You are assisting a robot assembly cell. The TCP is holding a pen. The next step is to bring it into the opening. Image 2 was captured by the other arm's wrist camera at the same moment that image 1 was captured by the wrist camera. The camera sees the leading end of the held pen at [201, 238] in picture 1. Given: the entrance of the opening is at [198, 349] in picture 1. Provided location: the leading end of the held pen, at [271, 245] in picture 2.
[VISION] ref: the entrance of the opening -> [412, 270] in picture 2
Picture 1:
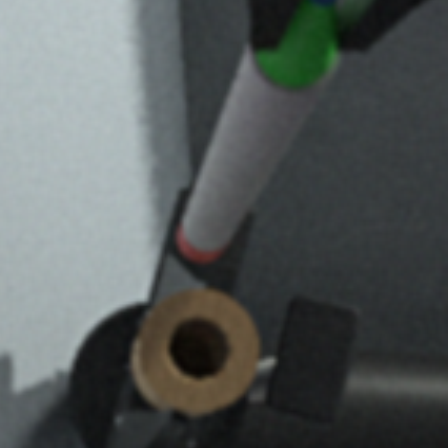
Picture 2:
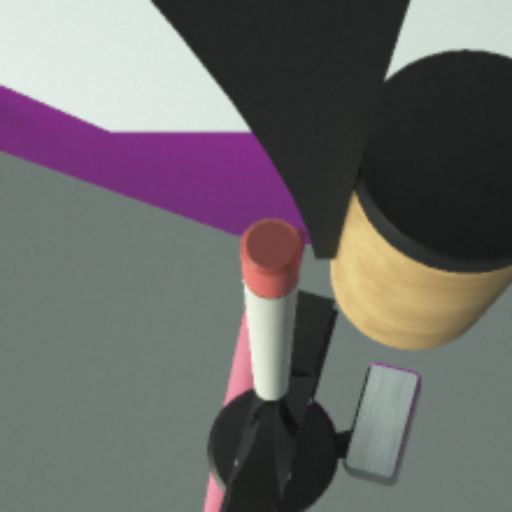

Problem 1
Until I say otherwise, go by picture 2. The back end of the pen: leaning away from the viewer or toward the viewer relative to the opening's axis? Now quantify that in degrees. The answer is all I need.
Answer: 0°
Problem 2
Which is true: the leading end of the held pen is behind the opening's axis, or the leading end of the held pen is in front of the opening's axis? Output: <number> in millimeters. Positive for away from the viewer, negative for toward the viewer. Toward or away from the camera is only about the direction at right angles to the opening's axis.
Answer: 0.4
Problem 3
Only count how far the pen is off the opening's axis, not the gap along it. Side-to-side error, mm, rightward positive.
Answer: -24.0 mm
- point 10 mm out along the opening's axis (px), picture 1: [202, 345]
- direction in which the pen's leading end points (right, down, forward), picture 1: [0.02, 0.19, 0.98]
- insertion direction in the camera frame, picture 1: [0.02, 0.19, 0.98]
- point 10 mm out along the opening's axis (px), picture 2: [402, 289]
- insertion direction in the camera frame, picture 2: [-0.02, -0.21, -0.98]
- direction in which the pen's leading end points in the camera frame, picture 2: [-0.02, -0.21, -0.98]
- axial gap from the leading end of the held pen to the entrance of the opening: 3.9 mm
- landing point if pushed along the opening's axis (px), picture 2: [271, 236]
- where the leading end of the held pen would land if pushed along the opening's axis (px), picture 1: [200, 242]
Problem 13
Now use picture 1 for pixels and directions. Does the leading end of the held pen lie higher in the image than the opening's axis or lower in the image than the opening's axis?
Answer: higher
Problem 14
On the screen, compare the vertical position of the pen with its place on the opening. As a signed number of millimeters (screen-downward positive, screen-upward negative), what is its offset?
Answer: -24.0 mm
